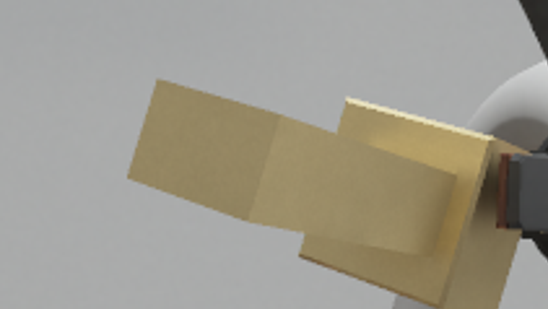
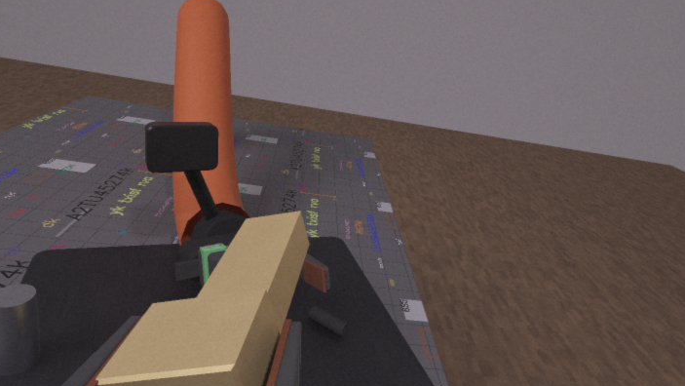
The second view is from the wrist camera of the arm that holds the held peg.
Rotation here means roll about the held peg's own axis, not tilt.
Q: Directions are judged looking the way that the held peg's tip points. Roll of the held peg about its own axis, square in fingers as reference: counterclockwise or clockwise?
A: Counterclockwise
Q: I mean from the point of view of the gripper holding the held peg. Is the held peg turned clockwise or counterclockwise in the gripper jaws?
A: Counterclockwise
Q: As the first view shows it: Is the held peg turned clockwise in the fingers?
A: Yes
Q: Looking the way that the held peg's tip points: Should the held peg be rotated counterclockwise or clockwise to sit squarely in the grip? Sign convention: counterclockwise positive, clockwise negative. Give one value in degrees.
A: -13
